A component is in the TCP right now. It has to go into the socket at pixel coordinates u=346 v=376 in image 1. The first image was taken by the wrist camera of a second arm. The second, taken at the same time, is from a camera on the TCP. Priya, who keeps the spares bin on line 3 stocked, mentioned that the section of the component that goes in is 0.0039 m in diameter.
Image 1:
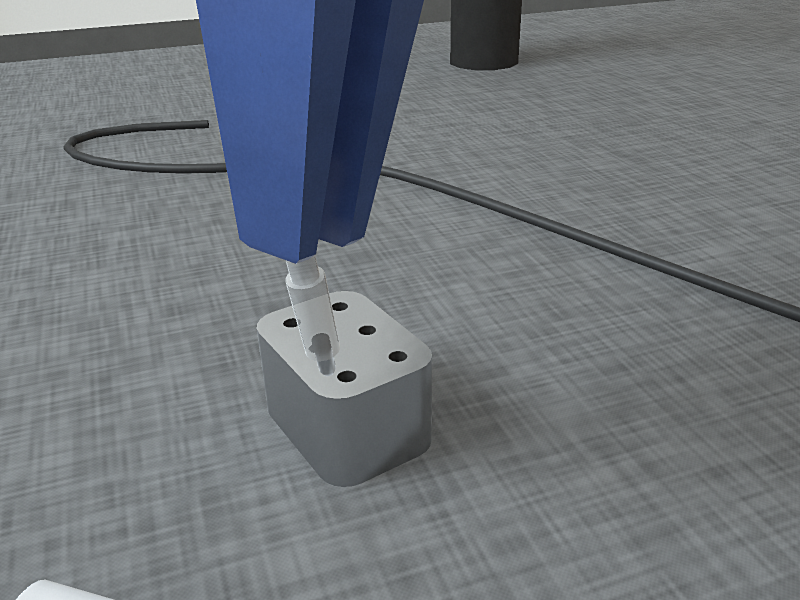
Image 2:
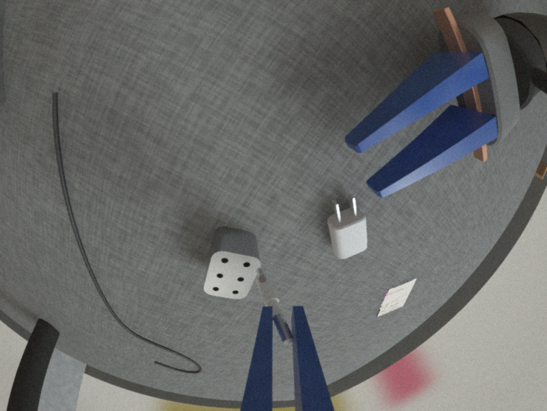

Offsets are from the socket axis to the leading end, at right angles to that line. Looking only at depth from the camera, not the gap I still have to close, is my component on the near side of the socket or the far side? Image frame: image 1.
It's on the near side.
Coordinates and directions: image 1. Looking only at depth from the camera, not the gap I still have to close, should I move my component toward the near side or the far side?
Toward the far side.
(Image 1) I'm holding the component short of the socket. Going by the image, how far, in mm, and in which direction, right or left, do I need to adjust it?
4.1 mm, right
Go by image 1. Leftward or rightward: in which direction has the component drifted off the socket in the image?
Leftward
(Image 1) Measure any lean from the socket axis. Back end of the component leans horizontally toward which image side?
Left
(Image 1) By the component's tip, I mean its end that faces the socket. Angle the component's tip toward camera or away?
toward
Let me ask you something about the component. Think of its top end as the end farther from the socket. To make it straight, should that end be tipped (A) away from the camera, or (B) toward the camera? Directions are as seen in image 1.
A
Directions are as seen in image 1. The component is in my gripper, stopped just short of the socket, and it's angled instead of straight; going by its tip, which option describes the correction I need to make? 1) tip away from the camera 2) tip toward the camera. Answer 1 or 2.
2
